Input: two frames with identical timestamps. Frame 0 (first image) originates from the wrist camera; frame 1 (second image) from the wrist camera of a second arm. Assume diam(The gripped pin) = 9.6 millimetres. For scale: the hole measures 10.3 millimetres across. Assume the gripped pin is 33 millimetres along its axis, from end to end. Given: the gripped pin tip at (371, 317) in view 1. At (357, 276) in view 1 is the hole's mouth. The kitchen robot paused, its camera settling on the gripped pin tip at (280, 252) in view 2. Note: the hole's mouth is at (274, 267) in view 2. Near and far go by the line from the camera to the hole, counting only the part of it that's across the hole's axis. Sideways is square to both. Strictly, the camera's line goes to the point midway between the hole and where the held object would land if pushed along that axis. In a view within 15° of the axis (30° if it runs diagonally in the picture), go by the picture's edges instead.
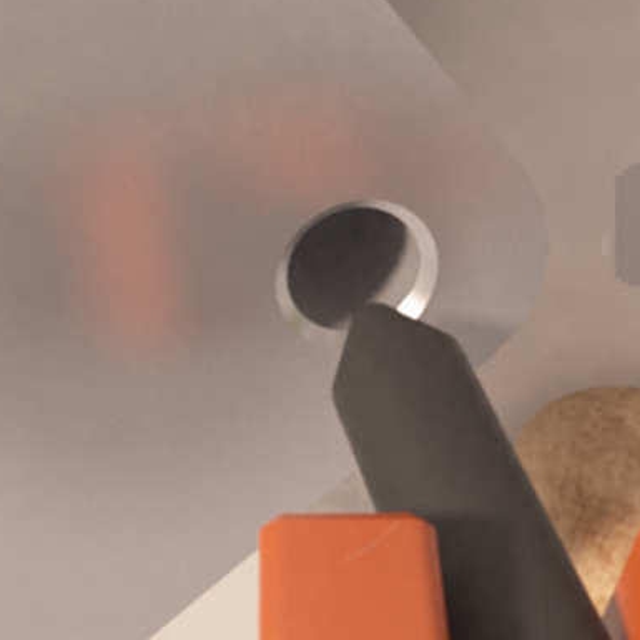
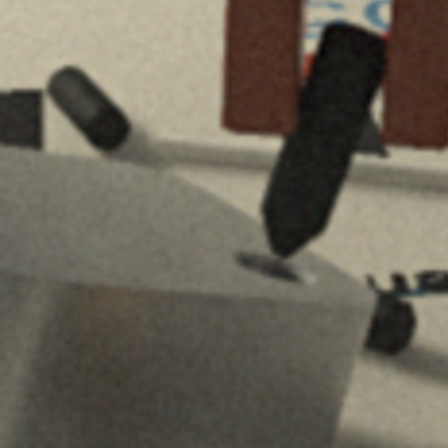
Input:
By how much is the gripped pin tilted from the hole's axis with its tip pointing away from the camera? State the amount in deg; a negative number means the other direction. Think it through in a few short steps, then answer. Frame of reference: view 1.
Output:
If it were straight, the gripped pin would be seen about 34° from end-on
It's seen about 51° from end-on
Its tail end leans 51 - 34 = 17° away from the camera, so its tip points towards the camera
Answer: -17
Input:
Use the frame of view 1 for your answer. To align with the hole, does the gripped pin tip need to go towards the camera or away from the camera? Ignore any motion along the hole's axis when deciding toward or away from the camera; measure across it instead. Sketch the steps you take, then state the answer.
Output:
View 1: tip at (371, 317), hole at (357, 276)
View 2: tip at (280, 252), hole at (274, 267)
Let g be the gap along the axis, d the offset away from view 1's camera, and s the offset to the right in view 1
s ≈ -0.7 mm
In view 1 it looks 3.0 mm out along the axis: 0.53 g + 0.85 d + 0.01 s = 3.0
In view 2 it looks 2.3 mm out along the axis: 0.97 g - 0.2 d + 0.11 s = 2.3
Solving: g = 2.8 mm, d = 1.8 mm
Answer: Towards
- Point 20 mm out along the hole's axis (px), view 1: (453, 431)
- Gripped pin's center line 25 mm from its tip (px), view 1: (511, 627)
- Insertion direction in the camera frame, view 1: [-0.20, -0.41, 0.89]
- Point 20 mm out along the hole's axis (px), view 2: (314, 130)
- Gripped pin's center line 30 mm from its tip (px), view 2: (349, 62)
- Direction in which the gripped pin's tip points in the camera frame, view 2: [-0.31, 0.83, 0.46]
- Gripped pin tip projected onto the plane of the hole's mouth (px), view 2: (275, 271)
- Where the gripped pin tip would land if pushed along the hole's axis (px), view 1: (360, 299)
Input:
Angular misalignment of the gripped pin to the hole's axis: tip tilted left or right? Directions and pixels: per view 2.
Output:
Left
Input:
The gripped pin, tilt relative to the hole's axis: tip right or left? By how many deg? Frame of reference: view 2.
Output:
Left, 3°
